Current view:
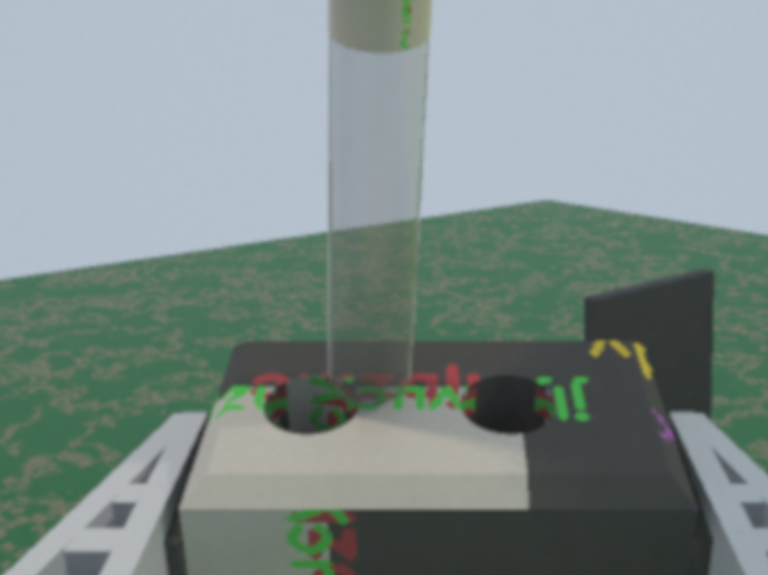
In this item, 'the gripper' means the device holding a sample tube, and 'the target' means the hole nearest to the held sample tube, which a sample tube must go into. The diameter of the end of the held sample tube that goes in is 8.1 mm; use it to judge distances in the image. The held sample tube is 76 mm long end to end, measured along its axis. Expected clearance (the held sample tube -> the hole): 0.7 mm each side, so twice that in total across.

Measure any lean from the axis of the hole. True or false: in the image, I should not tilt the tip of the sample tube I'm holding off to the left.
True
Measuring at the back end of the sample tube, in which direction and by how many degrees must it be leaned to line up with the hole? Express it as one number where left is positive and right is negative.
+2.2°
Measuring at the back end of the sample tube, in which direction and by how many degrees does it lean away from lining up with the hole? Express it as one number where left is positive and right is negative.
-2.2°
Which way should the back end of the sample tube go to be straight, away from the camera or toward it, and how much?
Away from the camera, 8.5 degrees.
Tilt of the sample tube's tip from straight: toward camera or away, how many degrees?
Away, 8.5°
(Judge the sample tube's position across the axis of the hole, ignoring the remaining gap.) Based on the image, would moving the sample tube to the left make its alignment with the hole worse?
No
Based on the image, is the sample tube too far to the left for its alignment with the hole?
No
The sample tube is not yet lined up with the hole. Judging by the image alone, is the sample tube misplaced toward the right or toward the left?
Toward the right
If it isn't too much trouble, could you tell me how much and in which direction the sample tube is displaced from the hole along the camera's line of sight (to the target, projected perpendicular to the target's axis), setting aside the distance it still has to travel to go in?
0.9 mm away from the camera
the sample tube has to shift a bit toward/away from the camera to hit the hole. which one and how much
toward, 0.9 mm
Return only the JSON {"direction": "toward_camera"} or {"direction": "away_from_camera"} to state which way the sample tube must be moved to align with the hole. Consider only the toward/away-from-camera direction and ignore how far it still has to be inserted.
{"direction": "toward_camera"}
